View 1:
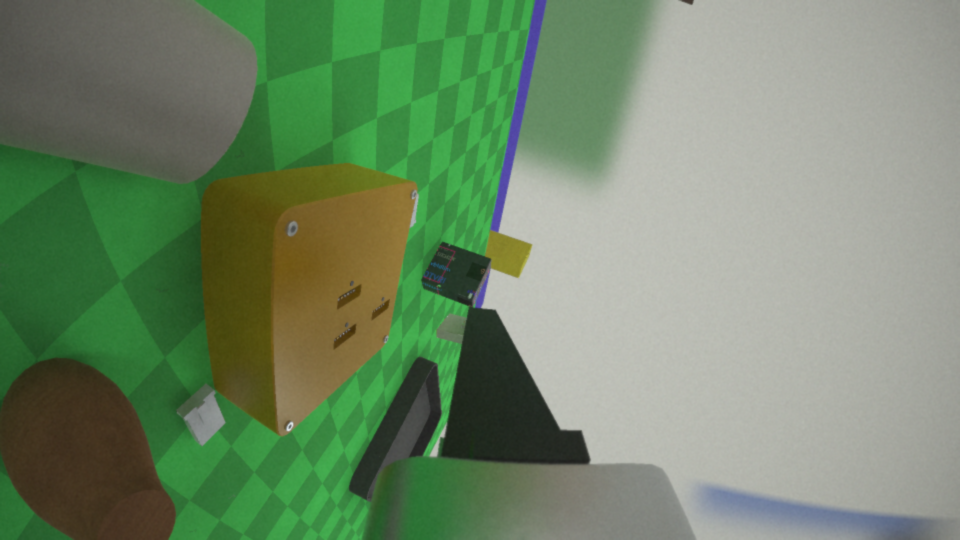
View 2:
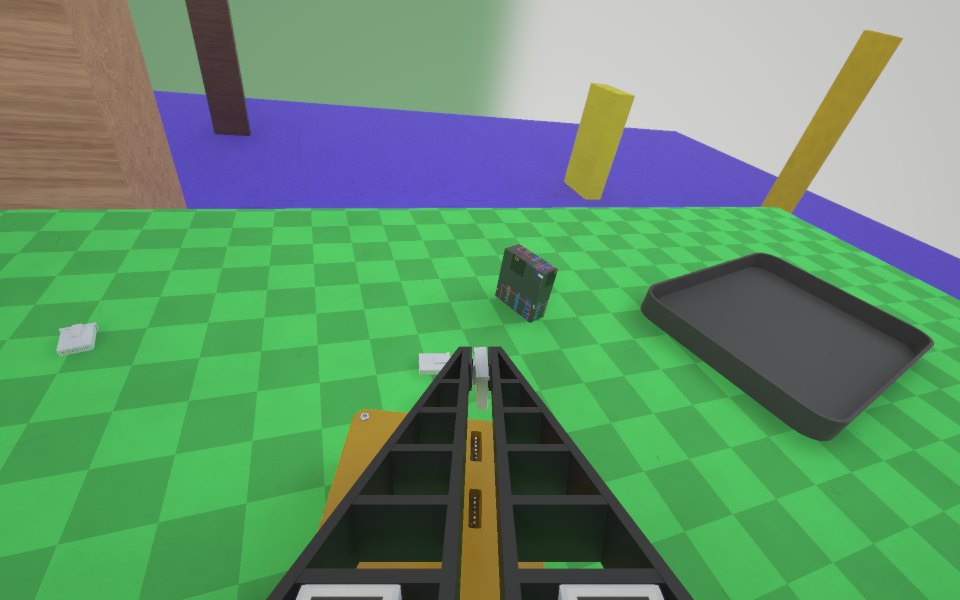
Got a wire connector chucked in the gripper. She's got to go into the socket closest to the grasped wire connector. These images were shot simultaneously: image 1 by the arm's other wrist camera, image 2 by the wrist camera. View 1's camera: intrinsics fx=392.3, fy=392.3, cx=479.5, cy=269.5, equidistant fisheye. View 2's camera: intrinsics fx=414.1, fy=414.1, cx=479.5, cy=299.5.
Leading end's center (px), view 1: [442, 325]
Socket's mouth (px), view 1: [380, 309]
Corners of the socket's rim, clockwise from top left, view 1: [372, 311], [390, 298], [388, 308], [371, 321]
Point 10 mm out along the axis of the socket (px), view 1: [400, 317]
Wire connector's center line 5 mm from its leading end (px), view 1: [453, 327]
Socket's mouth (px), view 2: [476, 445]
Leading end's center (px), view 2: [481, 395]
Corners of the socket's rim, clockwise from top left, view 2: [470, 430], [482, 431], [481, 461], [470, 460]
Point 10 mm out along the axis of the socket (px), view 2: [479, 432]
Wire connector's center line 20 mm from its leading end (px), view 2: [481, 361]
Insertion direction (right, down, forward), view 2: [-0.15, 0.80, 0.59]
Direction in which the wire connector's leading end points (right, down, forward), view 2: [0.00, 0.80, 0.59]
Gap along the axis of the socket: 28.4 mm
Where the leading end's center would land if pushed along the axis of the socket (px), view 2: [472, 436]
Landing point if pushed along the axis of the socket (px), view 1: [386, 301]
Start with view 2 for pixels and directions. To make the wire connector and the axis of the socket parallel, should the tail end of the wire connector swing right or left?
Right
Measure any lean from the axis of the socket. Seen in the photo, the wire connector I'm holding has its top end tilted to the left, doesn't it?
Yes
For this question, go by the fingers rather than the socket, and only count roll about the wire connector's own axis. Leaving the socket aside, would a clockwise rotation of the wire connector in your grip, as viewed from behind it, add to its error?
No
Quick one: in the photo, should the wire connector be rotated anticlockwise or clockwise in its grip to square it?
It should be rotated clockwise in its grip.
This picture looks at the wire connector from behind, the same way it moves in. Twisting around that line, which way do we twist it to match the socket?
Clockwise.
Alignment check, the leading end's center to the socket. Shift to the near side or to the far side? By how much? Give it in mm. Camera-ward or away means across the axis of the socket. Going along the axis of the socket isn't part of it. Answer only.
Near side, 4.4 mm
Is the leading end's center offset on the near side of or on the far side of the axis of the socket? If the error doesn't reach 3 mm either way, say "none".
Far side
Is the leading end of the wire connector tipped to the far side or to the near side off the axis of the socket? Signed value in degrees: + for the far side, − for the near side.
2
